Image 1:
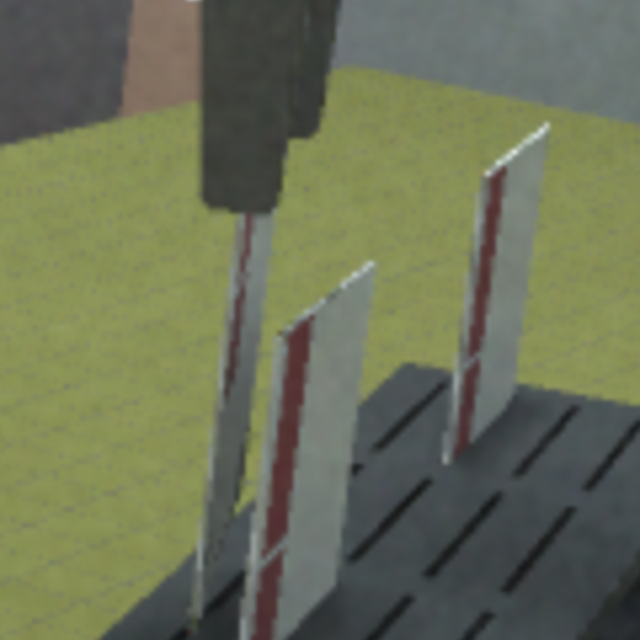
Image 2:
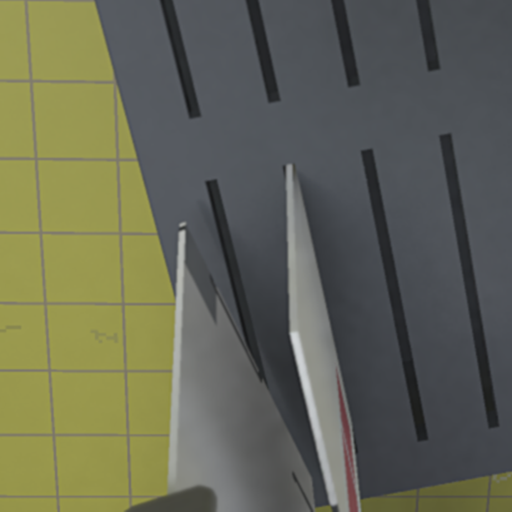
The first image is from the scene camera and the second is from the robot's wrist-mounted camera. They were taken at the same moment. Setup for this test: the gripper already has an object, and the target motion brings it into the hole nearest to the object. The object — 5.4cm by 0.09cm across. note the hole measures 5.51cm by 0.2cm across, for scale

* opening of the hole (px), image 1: (207, 611)
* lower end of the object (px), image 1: (216, 557)
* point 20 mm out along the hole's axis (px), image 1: (222, 484)
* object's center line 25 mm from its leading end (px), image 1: (234, 404)
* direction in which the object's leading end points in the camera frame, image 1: [-0.09, 0.94, 0.32]
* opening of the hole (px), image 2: (248, 330)
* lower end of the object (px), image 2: (249, 358)
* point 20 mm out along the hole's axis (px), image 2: (245, 397)
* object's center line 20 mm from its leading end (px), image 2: (254, 443)
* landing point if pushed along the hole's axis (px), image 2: (250, 331)
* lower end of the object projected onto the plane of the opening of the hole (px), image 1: (209, 612)

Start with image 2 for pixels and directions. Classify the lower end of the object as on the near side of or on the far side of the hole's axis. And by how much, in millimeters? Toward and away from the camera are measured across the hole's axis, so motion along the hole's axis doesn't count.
0.1 mm to the far side

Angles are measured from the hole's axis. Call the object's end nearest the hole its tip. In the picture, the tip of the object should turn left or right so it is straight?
right

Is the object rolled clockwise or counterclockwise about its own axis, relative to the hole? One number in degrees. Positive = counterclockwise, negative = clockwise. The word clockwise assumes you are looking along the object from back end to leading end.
9

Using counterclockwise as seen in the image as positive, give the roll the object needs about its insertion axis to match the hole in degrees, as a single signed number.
-9

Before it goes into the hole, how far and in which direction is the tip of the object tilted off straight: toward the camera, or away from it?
6° toward the camera

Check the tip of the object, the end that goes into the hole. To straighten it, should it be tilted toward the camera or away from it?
Away from it
